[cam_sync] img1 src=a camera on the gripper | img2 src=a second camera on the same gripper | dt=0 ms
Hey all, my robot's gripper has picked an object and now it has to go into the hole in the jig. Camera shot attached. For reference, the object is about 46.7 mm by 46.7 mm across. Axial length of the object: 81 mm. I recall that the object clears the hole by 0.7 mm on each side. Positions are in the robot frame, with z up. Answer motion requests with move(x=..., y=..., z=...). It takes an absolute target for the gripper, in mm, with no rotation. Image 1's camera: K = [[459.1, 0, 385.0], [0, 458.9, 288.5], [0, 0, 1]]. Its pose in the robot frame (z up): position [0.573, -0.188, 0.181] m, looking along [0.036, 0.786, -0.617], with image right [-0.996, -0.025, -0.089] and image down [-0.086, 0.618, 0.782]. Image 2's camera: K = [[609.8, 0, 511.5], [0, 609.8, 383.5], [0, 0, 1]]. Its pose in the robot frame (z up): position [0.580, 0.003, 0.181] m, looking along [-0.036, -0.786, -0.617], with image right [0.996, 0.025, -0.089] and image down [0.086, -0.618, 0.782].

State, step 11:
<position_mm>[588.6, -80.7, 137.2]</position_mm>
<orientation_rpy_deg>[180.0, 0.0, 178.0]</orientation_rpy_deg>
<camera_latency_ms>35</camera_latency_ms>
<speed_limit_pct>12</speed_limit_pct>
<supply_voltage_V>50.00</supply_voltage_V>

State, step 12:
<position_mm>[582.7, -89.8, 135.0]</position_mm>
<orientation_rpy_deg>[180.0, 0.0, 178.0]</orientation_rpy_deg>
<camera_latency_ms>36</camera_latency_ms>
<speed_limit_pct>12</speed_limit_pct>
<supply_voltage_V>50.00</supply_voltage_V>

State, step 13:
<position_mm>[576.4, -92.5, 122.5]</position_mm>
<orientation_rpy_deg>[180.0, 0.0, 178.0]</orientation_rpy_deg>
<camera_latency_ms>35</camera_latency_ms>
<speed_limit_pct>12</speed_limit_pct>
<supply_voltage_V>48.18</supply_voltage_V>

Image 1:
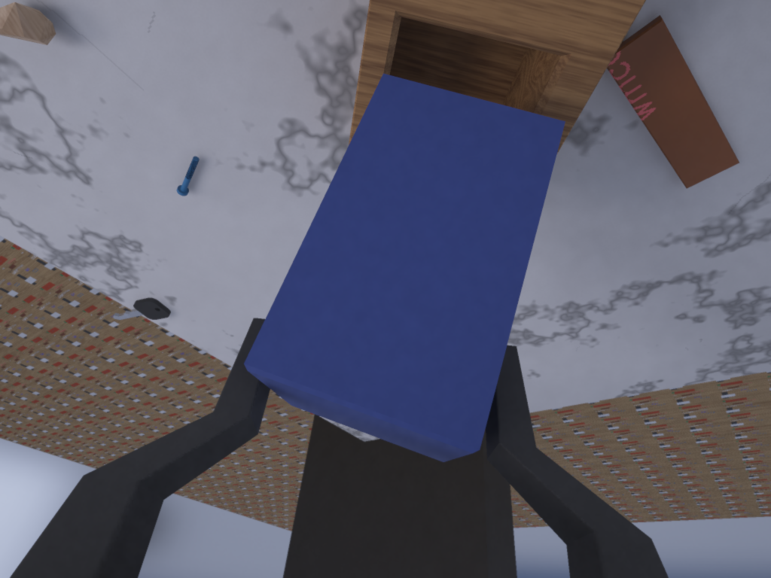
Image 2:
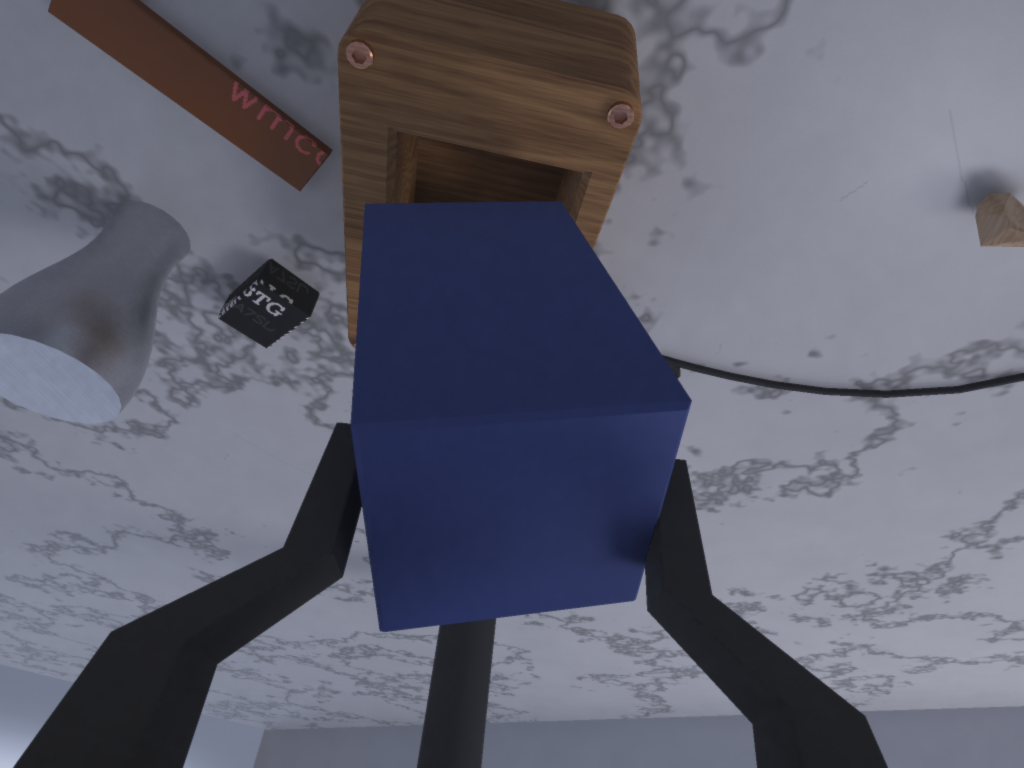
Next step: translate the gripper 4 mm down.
move(x=576.4, y=-92.5, z=118.5)
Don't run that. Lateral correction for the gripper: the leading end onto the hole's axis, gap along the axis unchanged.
move(x=576.7, y=-91.9, z=122.5)
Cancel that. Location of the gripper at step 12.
[582.7, -89.8, 135.0]
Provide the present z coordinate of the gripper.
122.5 mm
